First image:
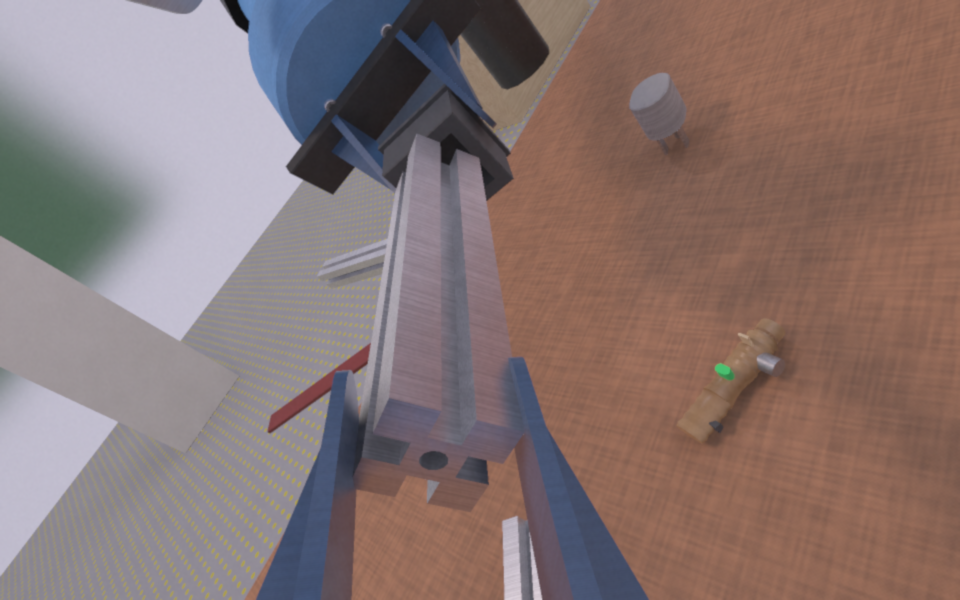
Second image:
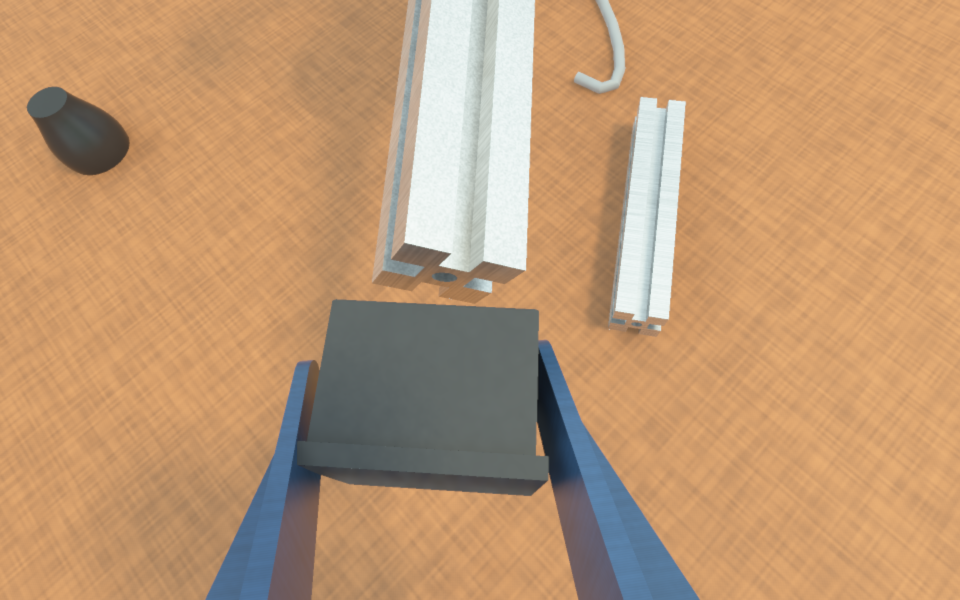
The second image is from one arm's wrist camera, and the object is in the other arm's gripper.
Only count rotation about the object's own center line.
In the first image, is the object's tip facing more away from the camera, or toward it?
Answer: Away

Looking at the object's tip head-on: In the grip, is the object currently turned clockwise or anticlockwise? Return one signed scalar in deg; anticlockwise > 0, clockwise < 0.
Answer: 23

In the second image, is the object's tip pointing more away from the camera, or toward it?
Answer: Toward

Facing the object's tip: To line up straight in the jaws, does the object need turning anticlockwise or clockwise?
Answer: Clockwise
